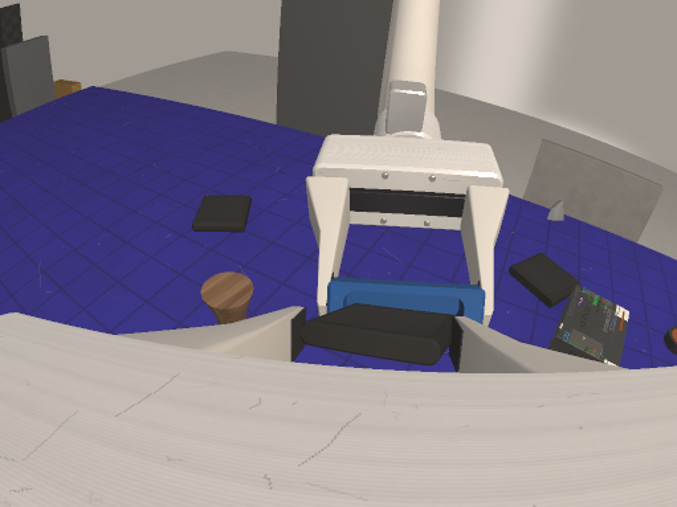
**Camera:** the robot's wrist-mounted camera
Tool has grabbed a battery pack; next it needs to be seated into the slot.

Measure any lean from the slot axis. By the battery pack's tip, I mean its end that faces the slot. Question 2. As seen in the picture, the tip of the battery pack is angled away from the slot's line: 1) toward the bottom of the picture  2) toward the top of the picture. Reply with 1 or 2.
1
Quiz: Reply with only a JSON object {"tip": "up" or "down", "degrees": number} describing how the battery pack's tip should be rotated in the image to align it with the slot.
{"tip": "up", "degrees": 2}
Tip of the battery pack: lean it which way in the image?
Left
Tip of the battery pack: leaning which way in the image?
Right
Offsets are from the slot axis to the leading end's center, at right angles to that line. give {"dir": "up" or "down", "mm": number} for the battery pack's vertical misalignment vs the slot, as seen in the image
{"dir": "down", "mm": 3}
